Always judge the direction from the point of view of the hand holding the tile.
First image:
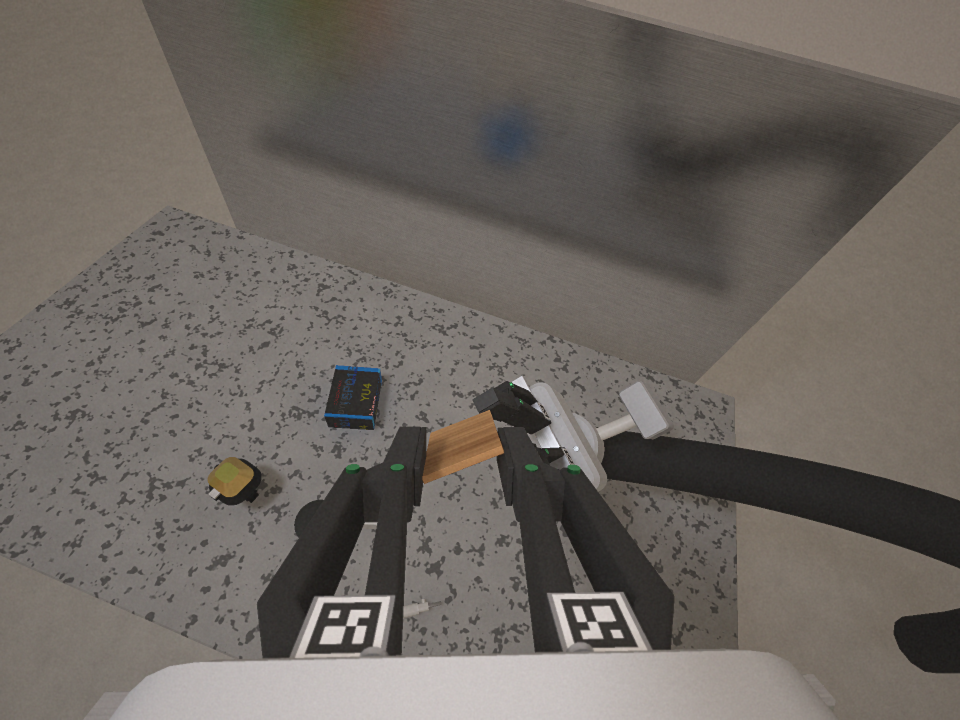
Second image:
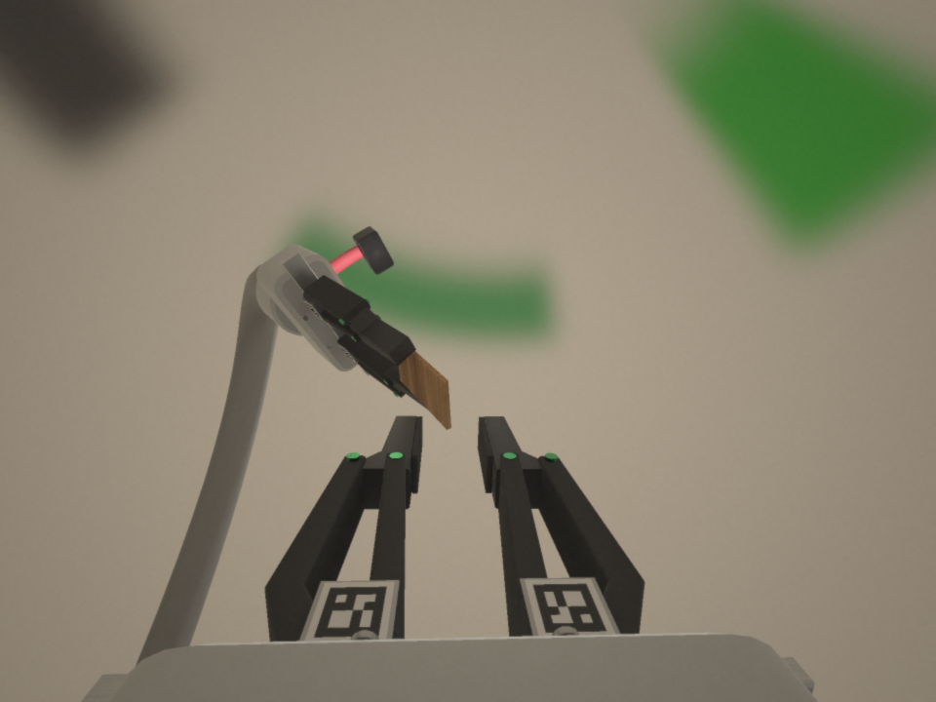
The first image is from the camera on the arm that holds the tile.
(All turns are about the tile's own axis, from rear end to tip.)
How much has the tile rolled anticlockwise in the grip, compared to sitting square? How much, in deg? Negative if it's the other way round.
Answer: 22
